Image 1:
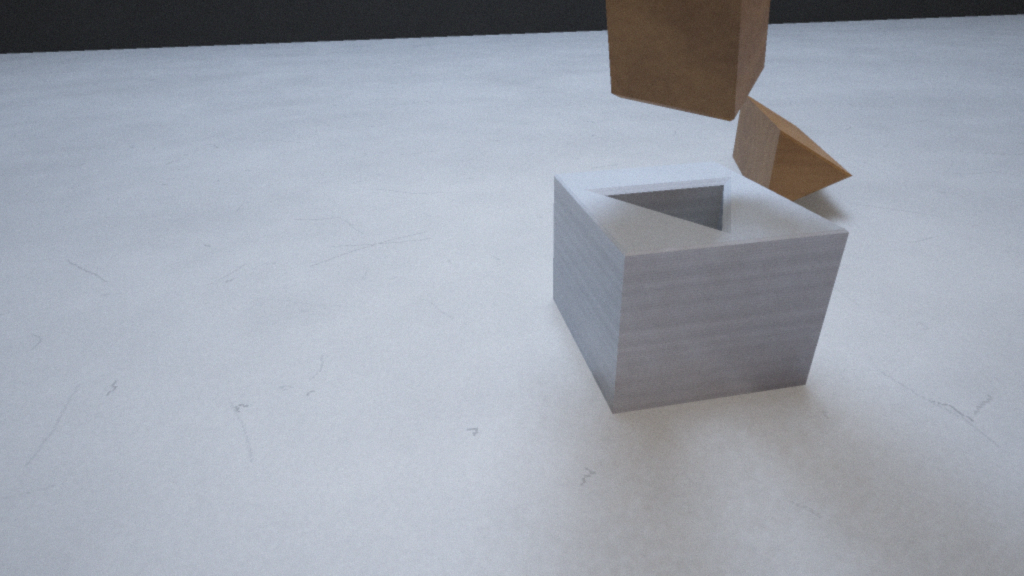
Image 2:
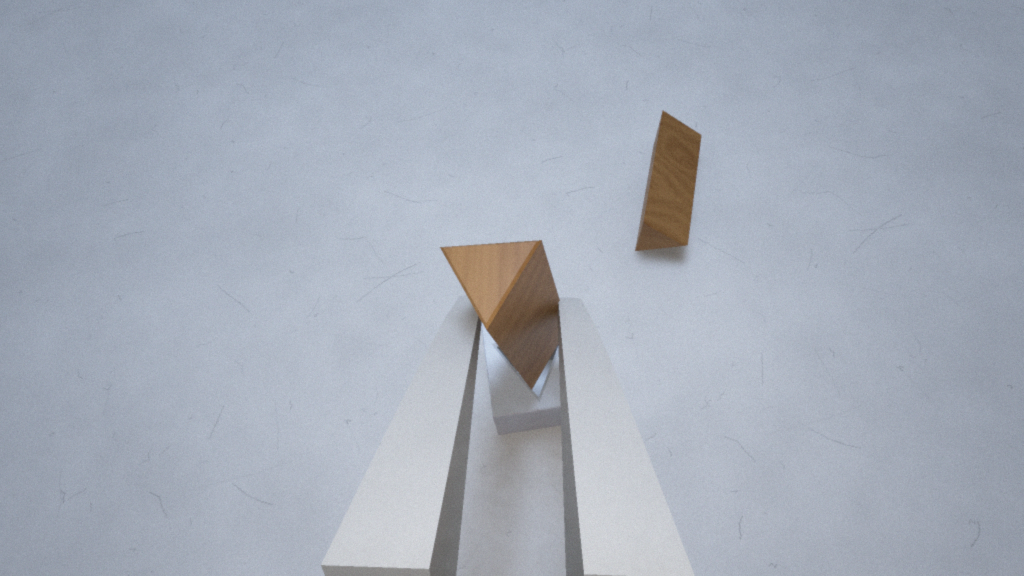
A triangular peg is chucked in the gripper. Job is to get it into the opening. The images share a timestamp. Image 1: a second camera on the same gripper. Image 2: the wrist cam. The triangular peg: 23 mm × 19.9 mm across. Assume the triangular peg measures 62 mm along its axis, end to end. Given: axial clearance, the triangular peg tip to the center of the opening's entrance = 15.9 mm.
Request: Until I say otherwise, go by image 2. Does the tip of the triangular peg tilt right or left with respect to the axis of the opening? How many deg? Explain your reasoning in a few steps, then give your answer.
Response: Tip at (532, 348)
50 mm back along its center line: (499, 290)
If it were straight, that would be at (528, 272)
The difference has a component of 29.8 px left
At about 4.26 px/mm, that's 29.8 / 4.26 = 7.0 mm
Its rear end leans asin(7.0 / 50) = 8° that way, so its tip points right
Answer: Right, 8 deg
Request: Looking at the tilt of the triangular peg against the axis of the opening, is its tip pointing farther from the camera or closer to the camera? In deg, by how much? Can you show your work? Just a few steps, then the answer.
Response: Tip at (532, 348)
50 mm back along its center line: (499, 290)
If it were straight, that would be at (528, 272)
The difference has a component of 15.8 px closer to the camera
At about 3.76 px/mm, that's 15.8 / 3.76 = 4.2 mm
Its rear end leans asin(4.2 / 50) = 5° that way, so its tip points farther from the camera
Answer: Farther, 5 deg
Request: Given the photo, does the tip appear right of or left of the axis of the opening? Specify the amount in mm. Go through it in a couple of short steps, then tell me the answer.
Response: Tip at (532, 348), opening at (532, 358)
Gap along the axis ≈ 15.9 mm
Pushed straight in, it lands at (533, 365)
Its miss has a component of 0.7 px right
Scale that way ≈ 2.91 px/mm
Offset = 0.7 / 2.91 = 0.2 mm
Answer: Right, 0.2 mm
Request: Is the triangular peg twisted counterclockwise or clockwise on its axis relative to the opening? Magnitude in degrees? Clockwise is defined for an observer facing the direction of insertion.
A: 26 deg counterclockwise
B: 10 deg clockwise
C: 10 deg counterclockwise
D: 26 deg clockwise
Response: B
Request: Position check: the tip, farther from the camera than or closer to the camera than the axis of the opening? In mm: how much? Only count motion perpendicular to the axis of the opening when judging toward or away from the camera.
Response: Closer, 2.6 mm
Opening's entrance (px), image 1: (679, 197)
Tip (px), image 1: (700, 96)
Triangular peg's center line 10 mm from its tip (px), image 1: (702, 19)
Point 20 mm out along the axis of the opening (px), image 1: (695, 63)
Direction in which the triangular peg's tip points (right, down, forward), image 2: [0.19, 0.37, 0.91]
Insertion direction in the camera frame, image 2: [0.05, 0.46, 0.89]
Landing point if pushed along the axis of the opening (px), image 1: (686, 202)
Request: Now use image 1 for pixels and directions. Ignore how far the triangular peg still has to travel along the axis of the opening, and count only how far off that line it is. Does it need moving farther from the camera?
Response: Yes.
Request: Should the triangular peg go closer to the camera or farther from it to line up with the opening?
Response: Farther
